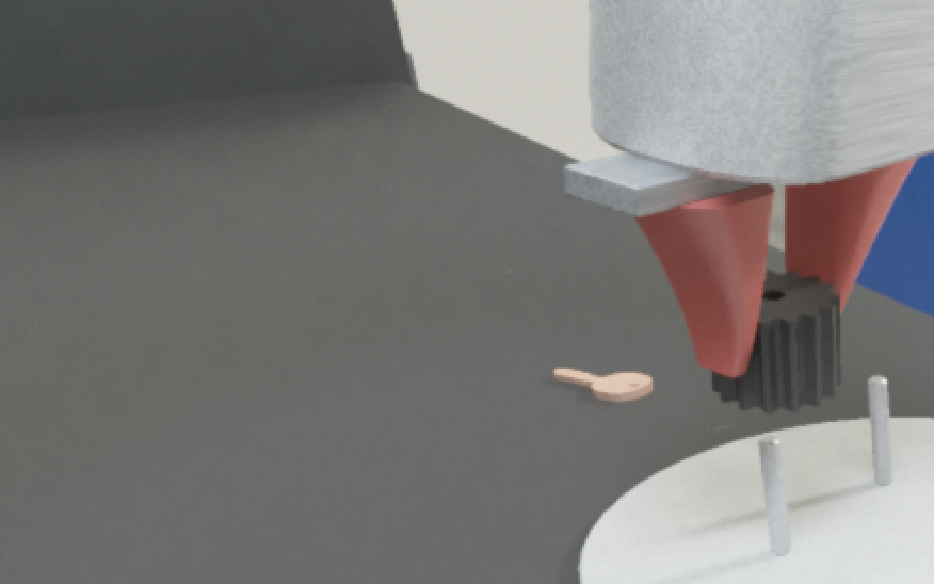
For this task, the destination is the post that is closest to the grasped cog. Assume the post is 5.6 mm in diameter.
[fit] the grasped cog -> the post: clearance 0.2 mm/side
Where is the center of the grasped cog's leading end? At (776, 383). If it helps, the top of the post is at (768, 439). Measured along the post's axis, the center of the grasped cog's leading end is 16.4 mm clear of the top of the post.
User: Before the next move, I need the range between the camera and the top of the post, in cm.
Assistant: 34.1 cm

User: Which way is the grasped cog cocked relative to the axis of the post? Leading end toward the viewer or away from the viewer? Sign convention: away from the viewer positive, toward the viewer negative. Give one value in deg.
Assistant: 7

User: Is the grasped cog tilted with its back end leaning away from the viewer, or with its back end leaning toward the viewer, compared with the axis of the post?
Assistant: Toward

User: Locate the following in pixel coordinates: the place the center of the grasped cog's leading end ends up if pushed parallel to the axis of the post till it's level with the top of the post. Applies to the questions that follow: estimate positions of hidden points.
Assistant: (783, 443)
